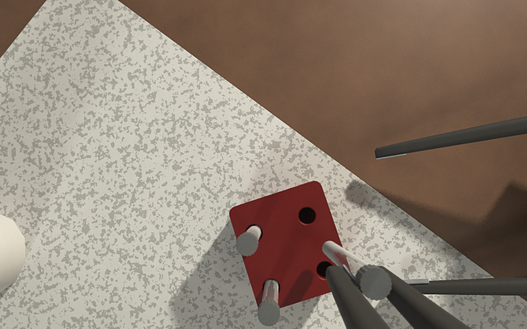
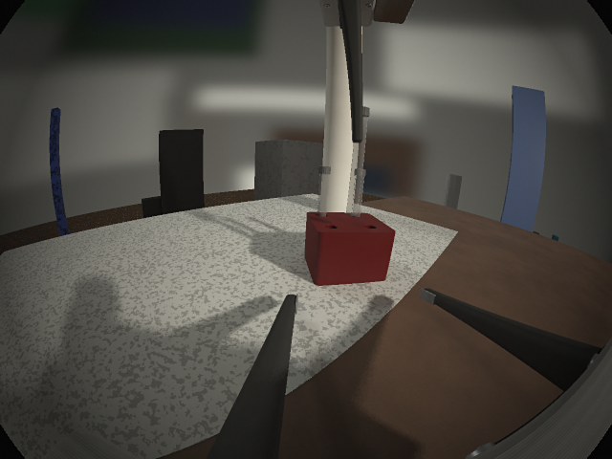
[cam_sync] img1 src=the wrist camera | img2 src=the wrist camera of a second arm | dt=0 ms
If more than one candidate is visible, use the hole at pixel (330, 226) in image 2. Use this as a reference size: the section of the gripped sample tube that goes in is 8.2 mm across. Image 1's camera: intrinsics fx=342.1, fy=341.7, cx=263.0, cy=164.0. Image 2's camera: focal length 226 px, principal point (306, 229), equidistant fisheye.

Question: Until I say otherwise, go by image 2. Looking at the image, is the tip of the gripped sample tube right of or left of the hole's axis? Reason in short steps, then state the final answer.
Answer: Tip at (351, 214), hole at (330, 226)
Gap along the axis ≈ 11.1 mm
Pushed straight in, it lands at (349, 228)
Its miss has a component of 19.1 px right
Scale that way ≈ 1.32 px/mm
Offset = 19.1 / 1.32 = 14.5 mm
So: Right
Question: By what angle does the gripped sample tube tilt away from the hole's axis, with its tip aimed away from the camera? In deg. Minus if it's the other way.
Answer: 3
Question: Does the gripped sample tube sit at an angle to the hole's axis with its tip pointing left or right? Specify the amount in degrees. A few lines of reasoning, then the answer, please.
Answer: Tip at (351, 214)
50 mm back along its center line: (359, 146)
If it were straight, that would be at (357, 146)
The difference has a component of 1.6 px right
At about 1.43 px/mm, that's 1.6 / 1.43 = 1.1 mm
Its tail end leans asin(1.1 / 50) = 1° that way, so its tip points left
So: Left, 1 degree
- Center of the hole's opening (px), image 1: (325, 270)
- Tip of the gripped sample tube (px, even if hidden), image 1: (329, 248)
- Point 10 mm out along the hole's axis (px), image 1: (327, 274)
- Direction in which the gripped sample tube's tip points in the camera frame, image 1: [0.00, 0.10, 1.00]
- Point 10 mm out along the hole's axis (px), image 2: (332, 213)
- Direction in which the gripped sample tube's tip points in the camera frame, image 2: [-0.06, 0.93, 0.37]
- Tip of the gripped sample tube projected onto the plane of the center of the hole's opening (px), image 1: (326, 245)
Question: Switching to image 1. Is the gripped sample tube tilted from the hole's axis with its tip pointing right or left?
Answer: Left
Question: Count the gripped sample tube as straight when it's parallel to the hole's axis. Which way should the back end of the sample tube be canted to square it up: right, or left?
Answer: It should be canted left.
